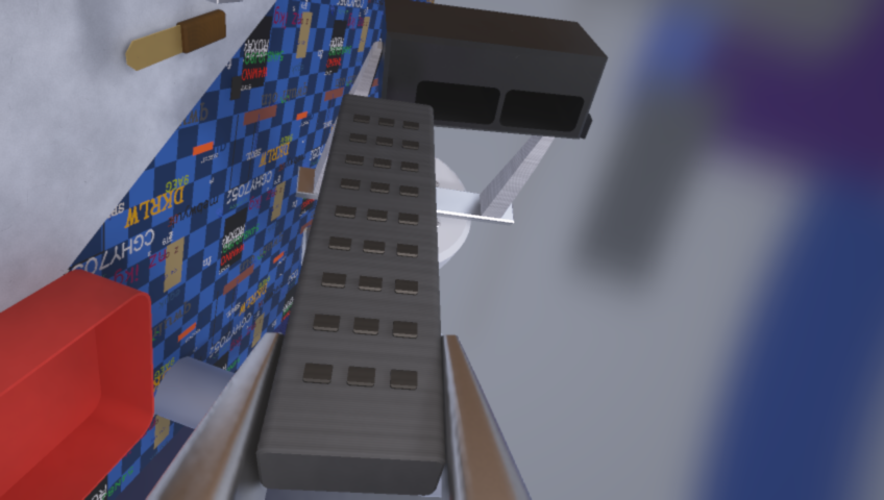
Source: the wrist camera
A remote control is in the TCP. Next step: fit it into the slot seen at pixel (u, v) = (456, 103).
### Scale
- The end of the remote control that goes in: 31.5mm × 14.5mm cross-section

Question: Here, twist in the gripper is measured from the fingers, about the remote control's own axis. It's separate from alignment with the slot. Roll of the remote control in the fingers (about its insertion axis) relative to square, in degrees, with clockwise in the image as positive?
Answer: 6°

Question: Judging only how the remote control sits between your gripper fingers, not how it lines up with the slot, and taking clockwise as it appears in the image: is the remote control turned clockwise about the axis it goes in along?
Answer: Yes
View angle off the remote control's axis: 28 degrees
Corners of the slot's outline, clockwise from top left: [417, 79], [501, 88], [493, 125], [413, 117]
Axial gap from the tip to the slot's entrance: 19.8 mm

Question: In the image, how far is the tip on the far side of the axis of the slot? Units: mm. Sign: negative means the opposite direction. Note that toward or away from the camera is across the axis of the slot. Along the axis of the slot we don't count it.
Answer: -9.0
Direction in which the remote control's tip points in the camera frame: [-0.03, -0.67, 0.74]

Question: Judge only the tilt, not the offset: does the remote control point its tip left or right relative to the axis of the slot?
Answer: Right

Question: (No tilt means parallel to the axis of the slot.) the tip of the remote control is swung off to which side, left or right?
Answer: right
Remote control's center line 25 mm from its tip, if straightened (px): [388, 154]
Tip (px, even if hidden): [386, 117]

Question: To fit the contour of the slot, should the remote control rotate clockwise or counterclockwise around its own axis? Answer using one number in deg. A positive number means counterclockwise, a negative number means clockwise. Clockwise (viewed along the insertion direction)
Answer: 1
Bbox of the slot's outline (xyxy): [413, 79, 501, 125]

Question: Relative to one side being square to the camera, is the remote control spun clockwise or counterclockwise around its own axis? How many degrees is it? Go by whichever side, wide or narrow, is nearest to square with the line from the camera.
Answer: 0 degrees
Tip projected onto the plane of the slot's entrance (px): [385, 93]

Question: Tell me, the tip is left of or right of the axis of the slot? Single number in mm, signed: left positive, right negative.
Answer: 26.5

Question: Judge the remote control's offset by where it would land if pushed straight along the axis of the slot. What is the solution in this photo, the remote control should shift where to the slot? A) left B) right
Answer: B
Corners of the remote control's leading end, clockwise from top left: [344, 94], [432, 106], [426, 139], [342, 128]
